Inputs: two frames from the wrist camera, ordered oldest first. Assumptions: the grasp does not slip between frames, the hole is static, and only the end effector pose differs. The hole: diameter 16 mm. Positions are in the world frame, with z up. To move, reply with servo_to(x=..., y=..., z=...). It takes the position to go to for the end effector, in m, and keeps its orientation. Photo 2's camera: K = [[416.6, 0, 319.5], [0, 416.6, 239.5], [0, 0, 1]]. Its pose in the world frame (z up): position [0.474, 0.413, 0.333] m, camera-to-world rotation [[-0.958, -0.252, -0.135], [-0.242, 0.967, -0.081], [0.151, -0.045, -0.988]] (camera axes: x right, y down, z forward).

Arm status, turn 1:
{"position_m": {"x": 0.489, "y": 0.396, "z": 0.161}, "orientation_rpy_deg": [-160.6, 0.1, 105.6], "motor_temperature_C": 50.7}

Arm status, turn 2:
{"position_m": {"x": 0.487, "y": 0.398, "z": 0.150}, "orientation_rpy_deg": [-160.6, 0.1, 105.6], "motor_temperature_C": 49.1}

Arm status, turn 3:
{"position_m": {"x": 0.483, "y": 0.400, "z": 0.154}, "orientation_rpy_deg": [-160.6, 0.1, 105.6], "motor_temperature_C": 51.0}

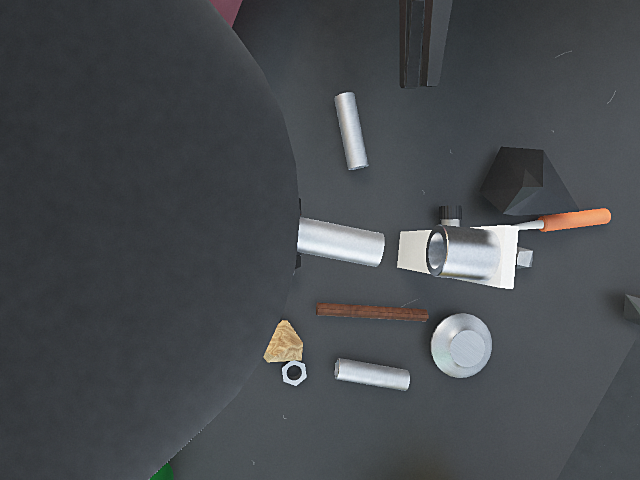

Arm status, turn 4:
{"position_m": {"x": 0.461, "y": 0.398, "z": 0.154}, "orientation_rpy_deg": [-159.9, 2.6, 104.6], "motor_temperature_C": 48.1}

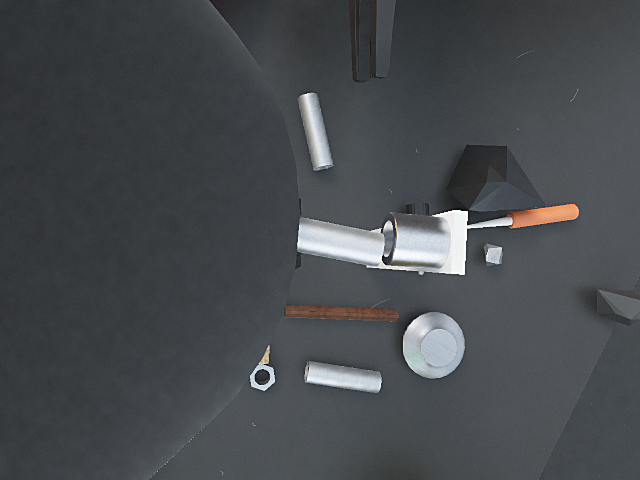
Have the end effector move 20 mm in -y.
servo_to(x=0.461, y=0.378, z=0.154)
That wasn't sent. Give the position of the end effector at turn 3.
{"x": 0.483, "y": 0.400, "z": 0.154}
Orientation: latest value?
[-159.9, 2.6, 104.6]
